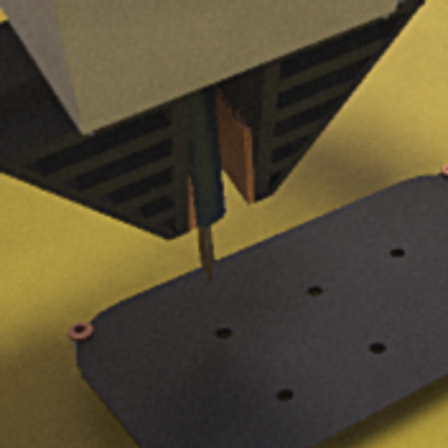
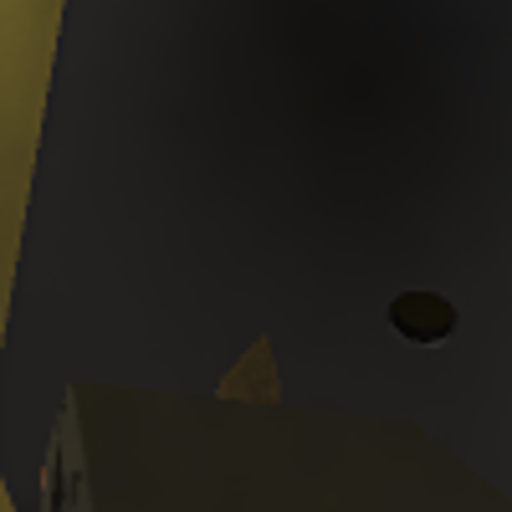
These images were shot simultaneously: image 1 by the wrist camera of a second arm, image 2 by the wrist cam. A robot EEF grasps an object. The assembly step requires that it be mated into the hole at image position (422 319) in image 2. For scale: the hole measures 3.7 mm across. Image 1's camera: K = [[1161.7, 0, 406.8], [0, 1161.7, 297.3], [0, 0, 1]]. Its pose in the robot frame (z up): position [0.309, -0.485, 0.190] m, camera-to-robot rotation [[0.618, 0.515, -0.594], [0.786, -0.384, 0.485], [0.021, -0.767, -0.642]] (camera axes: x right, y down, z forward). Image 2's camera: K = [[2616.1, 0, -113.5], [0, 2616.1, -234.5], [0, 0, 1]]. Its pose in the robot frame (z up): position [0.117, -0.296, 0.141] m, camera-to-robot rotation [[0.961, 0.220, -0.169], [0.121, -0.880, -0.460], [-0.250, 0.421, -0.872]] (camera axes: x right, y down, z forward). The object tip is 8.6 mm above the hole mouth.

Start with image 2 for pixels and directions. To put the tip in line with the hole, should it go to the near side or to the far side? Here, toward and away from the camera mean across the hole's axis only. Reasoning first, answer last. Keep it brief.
Image 2: tip at (264, 338), hole at (422, 319)
Image 1: tip at (209, 279), hole at (223, 332)
Let g be the gap along the axis, d the offset away from image 2's camera, and s the offset to the right in image 2
s ≈ -8.7 mm
In image 2 it looks 2.4 mm out along the axis: 0.6 g + 0.8 d + 0.04 s = 2.4
In image 1 it looks 12.4 mm out along the axis: 0.75 g - 0.35 d - 0.56 s = 12.4
Solving: g = 8.6 mm, d = -3.0 mm
Answer: Far side
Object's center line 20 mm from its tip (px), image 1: (201, 207)
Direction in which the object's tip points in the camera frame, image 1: [-0.02, 0.79, 0.61]
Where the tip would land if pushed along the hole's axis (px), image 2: (282, 249)
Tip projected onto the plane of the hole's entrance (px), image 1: (212, 308)
